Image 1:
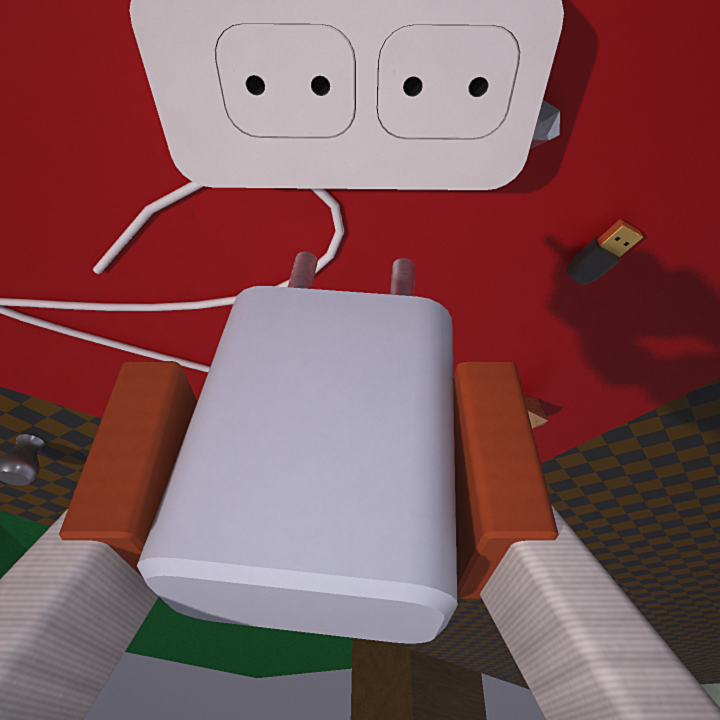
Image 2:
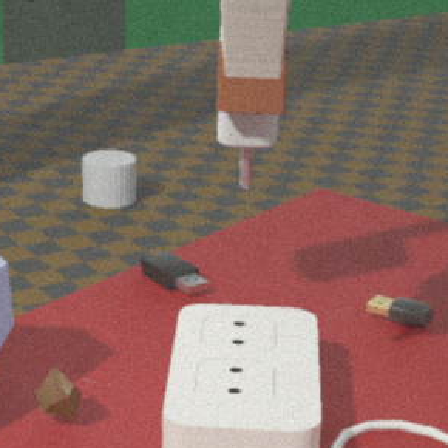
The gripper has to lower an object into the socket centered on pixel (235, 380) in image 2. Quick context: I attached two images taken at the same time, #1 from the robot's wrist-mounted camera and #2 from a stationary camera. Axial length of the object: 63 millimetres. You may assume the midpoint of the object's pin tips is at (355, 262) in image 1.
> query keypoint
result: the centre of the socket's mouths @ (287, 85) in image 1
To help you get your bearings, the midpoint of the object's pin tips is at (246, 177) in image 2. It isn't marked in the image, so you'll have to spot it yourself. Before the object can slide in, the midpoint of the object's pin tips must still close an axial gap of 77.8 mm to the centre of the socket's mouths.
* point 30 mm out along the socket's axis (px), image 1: (275, 136)
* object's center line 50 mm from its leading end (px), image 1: (315, 504)
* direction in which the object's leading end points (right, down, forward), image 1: [0.10, -0.76, 0.64]
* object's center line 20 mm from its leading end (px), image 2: (247, 128)
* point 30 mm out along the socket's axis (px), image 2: (238, 311)
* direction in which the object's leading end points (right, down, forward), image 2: [-0.03, 0.86, 0.51]
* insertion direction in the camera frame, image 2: [-0.04, 0.90, 0.44]
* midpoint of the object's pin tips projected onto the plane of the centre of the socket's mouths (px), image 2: (238, 357)
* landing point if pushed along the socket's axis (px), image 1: (361, 87)

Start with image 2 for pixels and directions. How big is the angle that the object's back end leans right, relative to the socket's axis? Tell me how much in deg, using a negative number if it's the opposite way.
0

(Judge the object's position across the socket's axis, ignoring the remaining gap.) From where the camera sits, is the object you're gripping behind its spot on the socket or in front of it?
Behind

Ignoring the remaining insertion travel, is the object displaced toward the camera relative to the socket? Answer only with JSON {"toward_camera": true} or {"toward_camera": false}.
{"toward_camera": false}

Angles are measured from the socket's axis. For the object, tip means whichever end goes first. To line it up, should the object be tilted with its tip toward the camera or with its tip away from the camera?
Tilt it 5° with its tip toward the camera.

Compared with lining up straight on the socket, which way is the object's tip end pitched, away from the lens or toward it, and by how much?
Away from the lens, 5°
